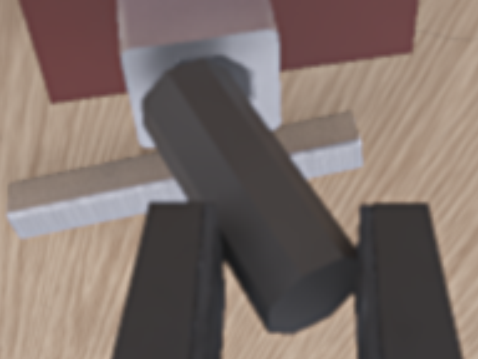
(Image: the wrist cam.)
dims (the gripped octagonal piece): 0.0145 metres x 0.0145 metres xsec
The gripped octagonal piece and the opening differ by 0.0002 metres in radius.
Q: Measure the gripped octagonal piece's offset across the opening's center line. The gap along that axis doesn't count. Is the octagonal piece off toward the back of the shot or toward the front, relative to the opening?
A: Toward the front
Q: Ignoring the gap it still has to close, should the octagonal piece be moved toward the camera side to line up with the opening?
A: No
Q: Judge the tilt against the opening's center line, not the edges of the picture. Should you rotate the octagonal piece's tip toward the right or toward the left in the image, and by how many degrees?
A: Toward the right, 20°
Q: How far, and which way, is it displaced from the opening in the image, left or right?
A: 3 mm left
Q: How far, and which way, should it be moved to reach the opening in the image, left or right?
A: 3 mm right
